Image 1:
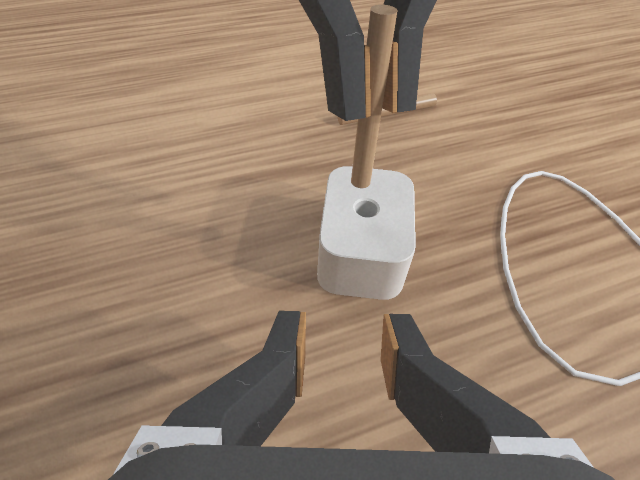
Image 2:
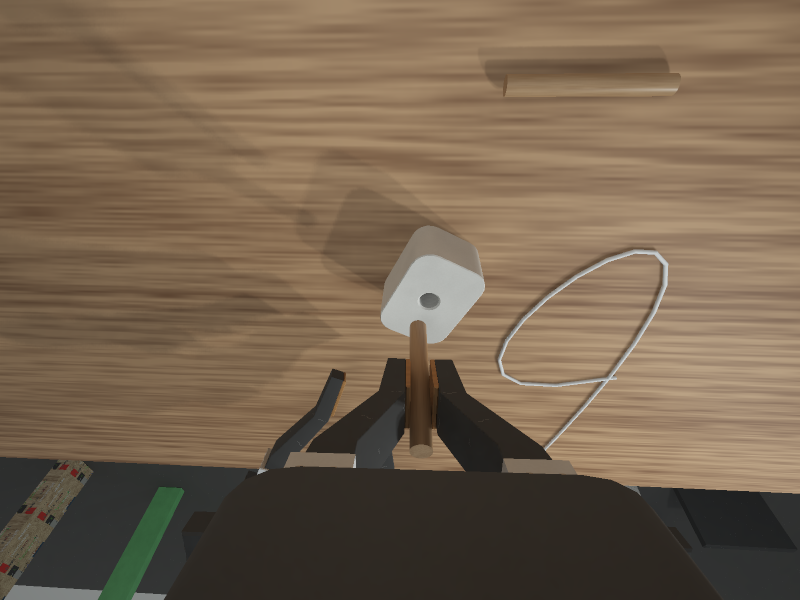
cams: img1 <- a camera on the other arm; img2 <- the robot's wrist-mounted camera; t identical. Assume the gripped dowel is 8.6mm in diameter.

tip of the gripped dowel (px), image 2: (418, 326)
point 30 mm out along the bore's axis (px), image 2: (429, 339)
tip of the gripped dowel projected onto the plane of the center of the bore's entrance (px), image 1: (356, 212)
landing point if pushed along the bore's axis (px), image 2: (418, 302)
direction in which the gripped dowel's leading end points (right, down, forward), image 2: [0.02, -0.57, 0.82]
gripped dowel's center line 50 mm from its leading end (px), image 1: (375, 72)
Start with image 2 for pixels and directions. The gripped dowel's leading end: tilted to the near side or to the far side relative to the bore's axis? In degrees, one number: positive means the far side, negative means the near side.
4
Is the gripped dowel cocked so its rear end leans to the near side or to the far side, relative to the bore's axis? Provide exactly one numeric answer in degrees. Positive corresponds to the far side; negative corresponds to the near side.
-4
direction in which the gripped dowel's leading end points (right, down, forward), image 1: [-0.04, 0.68, 0.73]
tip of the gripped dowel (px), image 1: (360, 181)
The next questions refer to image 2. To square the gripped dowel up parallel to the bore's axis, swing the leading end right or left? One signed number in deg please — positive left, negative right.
-2
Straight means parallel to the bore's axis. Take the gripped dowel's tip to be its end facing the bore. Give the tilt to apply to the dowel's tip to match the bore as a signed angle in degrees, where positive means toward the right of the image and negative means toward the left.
+2°
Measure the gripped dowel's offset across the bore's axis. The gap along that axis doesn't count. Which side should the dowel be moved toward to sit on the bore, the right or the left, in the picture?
right
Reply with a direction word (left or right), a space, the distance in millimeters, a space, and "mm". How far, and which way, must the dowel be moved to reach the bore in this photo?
right 5.9 mm
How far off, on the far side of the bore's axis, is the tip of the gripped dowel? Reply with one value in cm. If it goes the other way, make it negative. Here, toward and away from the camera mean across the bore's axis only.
0.09
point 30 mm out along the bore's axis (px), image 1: (374, 159)
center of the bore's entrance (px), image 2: (429, 301)
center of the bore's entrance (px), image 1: (366, 207)
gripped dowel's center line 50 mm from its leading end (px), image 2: (420, 403)
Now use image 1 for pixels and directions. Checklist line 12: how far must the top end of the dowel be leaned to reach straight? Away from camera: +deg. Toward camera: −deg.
-4°
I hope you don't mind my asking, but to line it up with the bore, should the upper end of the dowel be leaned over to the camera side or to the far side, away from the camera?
Camera side
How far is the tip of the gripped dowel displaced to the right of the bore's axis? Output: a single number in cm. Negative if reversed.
-0.45
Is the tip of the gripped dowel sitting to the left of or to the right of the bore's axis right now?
left
